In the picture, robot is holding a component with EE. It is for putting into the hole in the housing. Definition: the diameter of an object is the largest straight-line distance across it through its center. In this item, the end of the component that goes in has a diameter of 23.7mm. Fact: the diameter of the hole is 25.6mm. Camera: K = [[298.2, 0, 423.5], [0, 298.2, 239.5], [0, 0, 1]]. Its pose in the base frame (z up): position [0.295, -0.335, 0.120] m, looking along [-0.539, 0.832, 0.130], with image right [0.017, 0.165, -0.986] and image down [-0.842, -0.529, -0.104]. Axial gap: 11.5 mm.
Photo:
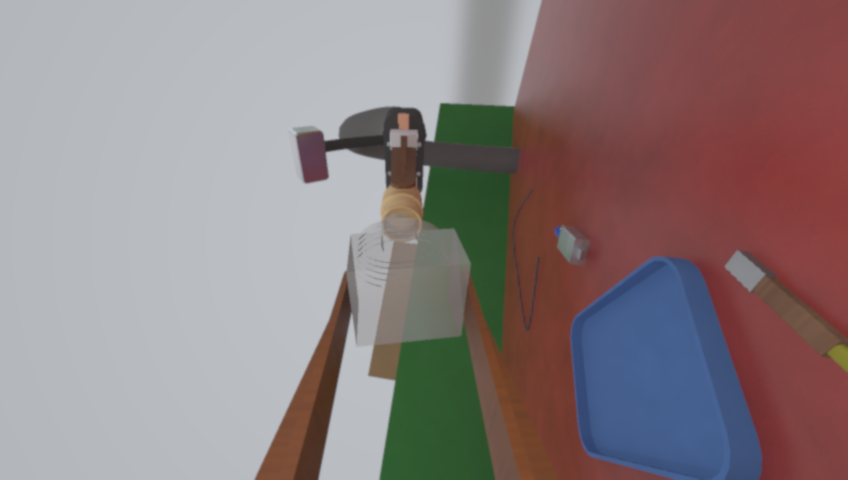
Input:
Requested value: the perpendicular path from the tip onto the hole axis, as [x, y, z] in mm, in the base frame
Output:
[-4.7, 0.5, -2.2]
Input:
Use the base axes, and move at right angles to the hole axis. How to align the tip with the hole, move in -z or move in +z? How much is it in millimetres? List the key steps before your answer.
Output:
Move right ≈ 2.5 mm, along [-0.06, 0.21, -0.98]
Move away from the camera ≈ 4.5 mm, along [-1.00, -0.01, 0.06]
z: 2.5 × -0.98 + 4.5 × 0.06 = -2.2 mm
Final answer: -z, 2.2 mm
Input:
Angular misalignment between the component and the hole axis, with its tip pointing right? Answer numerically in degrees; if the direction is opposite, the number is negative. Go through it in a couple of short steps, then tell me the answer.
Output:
Tip at [397, 227]
50 mm back along its center line: [404, 273]
If it were straight, that would be at [395, 274]
The difference has a component of 9.4 px right
At about 1.86 px/mm, that's 9.4 / 1.86 = 5.1 mm
Its rear end leans asin(5.1 / 50) = 6° that way, so its tip points left
Final answer: -6
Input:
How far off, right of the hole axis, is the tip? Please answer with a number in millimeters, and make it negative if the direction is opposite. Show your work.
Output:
Tip at [397, 227], hole at [401, 225]
Gap along the axis ≈ 11.5 mm
Pushed straight in, it lands at [398, 219]
Its miss has a component of 3.6 px left
Scale that way ≈ 1.4 px/mm
Offset = 3.6 / 1.4 = 2.6 mm
Final answer: -2.6
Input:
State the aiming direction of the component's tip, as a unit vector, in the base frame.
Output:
[-0.01, 0.95, 0.31]
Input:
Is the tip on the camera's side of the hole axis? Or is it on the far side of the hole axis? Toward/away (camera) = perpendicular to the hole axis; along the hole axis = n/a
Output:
camera's side
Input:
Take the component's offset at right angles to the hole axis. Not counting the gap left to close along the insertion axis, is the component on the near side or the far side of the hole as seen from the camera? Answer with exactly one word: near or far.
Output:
near
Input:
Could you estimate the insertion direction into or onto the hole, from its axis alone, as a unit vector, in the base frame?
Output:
[0.00, 0.98, 0.21]
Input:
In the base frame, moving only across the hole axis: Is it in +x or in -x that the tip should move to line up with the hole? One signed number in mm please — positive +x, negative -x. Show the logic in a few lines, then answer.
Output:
Move right ≈ 2.5 mm, along [-0.06, 0.21, -0.98]
Move away from the camera ≈ 4.5 mm, along [-1.00, -0.01, 0.06]
x: 2.5 × -0.06 + 4.5 × -1.0 = -4.6 mm
Final answer: -4.6
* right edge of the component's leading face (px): [414, 227]
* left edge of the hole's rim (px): [383, 224]
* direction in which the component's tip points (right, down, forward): [-0.15, -0.52, 0.84]
